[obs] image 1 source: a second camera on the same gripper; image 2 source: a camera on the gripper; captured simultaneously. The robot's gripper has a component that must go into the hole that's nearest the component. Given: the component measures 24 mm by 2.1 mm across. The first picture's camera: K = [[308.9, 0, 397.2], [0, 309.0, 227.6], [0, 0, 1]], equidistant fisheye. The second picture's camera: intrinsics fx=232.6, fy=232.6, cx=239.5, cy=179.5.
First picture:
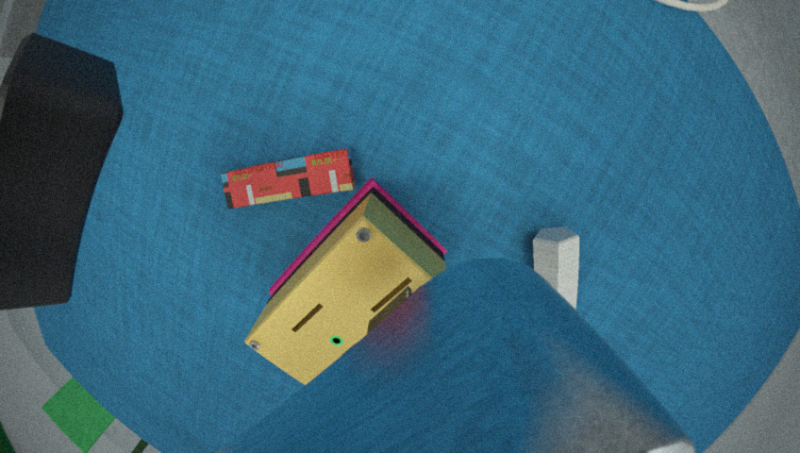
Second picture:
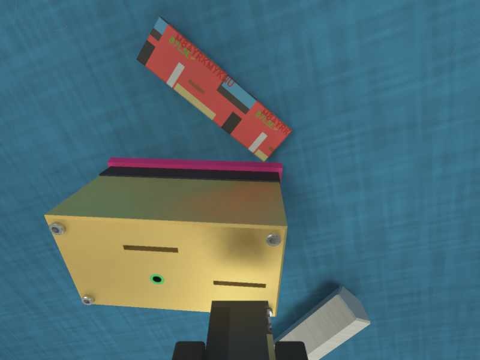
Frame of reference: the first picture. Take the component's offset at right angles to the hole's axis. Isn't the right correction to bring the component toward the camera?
No
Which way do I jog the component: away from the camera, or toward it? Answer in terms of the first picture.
away
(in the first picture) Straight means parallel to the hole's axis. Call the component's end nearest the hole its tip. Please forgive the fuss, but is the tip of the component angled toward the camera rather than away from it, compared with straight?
No
